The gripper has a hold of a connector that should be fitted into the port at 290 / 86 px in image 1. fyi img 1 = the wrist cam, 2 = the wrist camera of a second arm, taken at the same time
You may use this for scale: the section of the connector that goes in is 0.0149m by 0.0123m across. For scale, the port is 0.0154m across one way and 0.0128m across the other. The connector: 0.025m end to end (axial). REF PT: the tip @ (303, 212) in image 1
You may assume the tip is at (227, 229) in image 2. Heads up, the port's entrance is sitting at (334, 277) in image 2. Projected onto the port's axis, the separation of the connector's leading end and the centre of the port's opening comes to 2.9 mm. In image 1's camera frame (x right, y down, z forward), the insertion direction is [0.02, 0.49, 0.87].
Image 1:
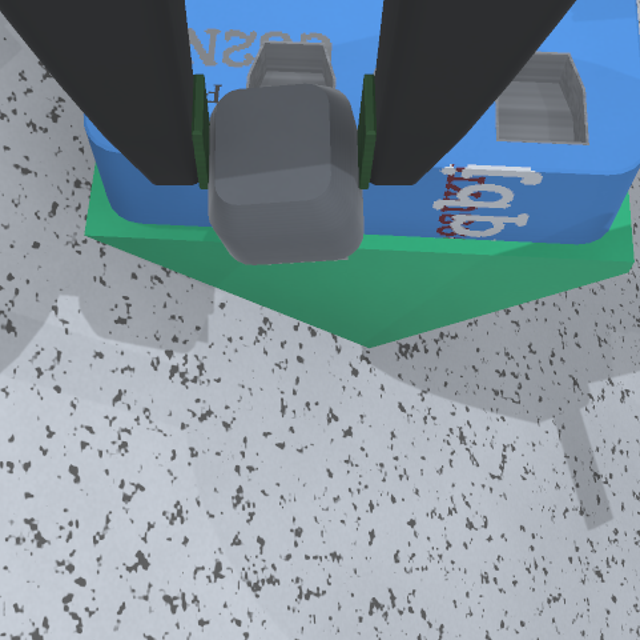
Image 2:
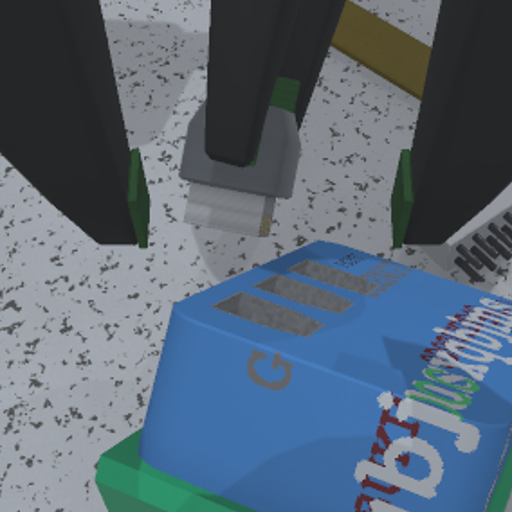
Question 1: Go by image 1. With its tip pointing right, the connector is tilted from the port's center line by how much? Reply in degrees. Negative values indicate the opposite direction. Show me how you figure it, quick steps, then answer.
Tip at (303, 212)
20 mm back along its center line: (279, 159)
If it were straight, that would be at (302, 143)
The difference has a component of 23.1 px left
At about 7.87 px/mm, that's 23.1 / 7.87 = 2.9 mm
Its tail end leans asin(2.9 / 20) = 8° that way, so its tip points right
So: 8
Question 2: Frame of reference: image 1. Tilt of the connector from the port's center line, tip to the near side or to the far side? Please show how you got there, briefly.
Tip at (303, 212)
20 mm back along its center line: (279, 159)
If it were straight, that would be at (302, 143)
The difference has a component of 13.9 px to the near side
At about 6.9 px/mm, that's 13.9 / 6.9 = 2.0 mm
Its tail end leans asin(2.0 / 20) = 6° that way, so its tip points to the far side
So: far side
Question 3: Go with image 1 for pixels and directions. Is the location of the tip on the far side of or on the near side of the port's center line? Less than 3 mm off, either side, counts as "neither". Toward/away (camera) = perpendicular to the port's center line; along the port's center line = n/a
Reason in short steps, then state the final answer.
Image 1: tip at (303, 212), port at (290, 86)
Image 2: tip at (227, 229), port at (334, 277)
Let g be the gap along the axis, d the offset away from image 1's camera, and s the offset to the right in image 1
s ≈ 1.3 mm
In image 1 it looks -17.9 mm out along the axis: 0.53 g + 0.85 d - 0.01 s = -17.9
In image 2 it looks 3.3 mm out along the axis: 0.97 g - 0.03 d - 0.23 s = 3.3
Solving: g = 3.0 mm, d = -22.9 mm
So: near side
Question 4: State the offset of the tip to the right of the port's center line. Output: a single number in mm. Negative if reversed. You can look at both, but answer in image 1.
1.3
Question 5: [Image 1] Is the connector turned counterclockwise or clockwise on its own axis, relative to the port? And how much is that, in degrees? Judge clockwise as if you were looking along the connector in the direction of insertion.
4° counterclockwise
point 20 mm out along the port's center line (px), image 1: (288, 9)
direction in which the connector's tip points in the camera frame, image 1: [0.17, 0.39, 0.91]
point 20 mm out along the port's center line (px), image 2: (362, 179)
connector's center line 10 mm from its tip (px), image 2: (237, 180)
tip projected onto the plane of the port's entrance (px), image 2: (224, 243)
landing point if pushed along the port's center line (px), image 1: (303, 221)
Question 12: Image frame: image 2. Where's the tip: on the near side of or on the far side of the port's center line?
far side
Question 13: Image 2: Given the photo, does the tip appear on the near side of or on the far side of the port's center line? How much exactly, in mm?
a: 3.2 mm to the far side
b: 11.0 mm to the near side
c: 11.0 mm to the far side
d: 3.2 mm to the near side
a
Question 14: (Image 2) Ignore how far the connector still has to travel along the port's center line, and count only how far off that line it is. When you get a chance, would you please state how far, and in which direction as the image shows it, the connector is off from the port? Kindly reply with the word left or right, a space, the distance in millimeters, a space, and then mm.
left 22.7 mm
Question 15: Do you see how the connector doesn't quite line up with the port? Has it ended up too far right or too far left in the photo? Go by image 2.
It's ended up too far left.
